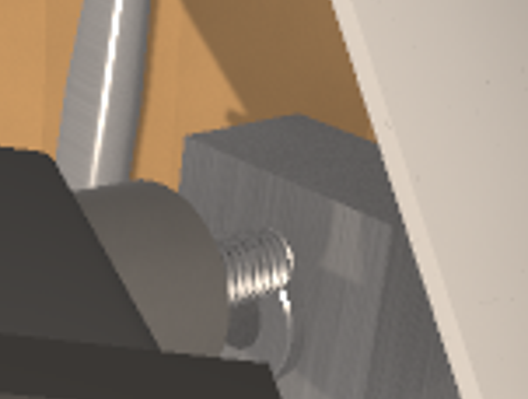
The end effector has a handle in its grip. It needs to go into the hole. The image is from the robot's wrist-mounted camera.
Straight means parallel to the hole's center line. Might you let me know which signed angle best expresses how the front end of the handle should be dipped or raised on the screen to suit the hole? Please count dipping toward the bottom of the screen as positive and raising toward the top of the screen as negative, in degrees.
-2°

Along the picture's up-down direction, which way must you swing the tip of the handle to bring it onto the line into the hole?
Upward

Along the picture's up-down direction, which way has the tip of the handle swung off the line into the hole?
Downward

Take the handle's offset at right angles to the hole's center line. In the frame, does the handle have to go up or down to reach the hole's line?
It has to go down in the frame.

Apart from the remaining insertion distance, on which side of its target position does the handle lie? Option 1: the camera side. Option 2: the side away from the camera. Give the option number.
1

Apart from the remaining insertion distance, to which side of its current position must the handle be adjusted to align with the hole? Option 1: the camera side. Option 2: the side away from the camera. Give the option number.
2

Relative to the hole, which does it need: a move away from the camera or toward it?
away
